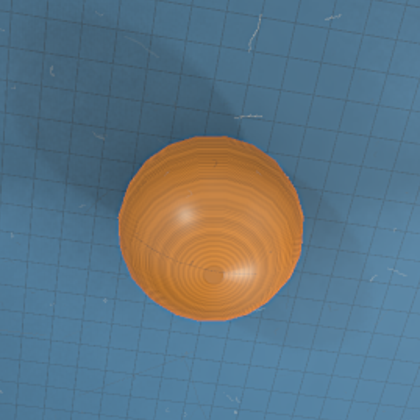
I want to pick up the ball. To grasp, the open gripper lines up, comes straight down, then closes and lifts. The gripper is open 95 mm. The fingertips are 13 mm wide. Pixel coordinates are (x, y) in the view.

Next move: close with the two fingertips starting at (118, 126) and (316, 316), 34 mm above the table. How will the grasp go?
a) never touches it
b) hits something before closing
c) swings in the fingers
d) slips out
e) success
e
